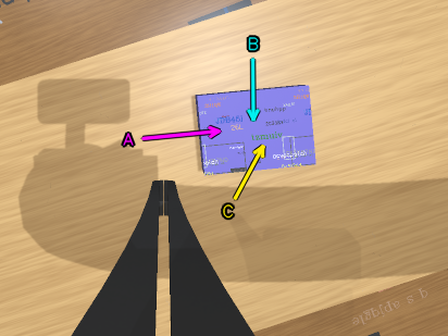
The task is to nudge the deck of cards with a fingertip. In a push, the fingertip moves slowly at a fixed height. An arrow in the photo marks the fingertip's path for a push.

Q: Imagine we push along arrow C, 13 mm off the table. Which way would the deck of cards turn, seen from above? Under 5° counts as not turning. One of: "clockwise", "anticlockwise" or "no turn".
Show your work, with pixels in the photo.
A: The push goes from (235, 198) to (262, 146).
In the photo, it goes mostly up.
The center of mass is at (253, 128).
The push's line passes right of the center of mass.
Pushing up, right of the center of mass, turns it counterclockwise.
Answer: anticlockwise
